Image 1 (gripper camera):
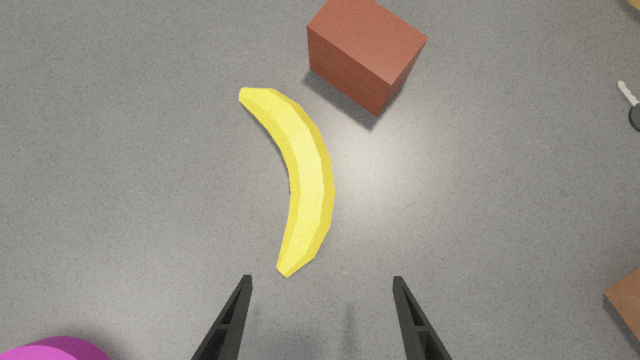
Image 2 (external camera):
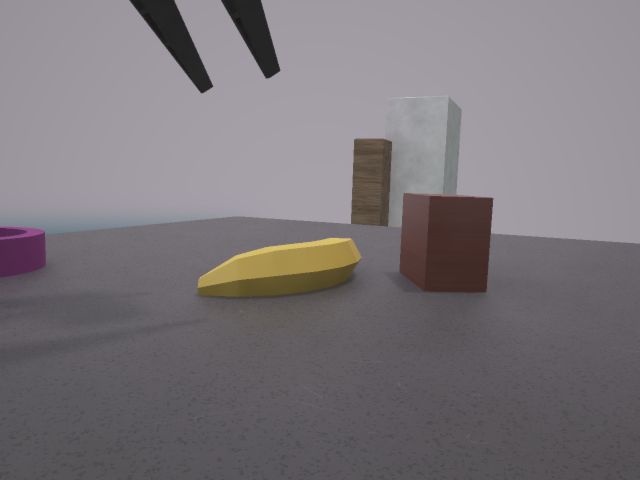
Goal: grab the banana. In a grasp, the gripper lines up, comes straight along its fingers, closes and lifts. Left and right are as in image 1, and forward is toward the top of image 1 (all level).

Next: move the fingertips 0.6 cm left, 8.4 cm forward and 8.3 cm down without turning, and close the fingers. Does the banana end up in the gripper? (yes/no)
no

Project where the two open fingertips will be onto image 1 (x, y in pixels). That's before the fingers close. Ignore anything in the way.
(269, 140) and (356, 140)

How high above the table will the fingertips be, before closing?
3.3 cm
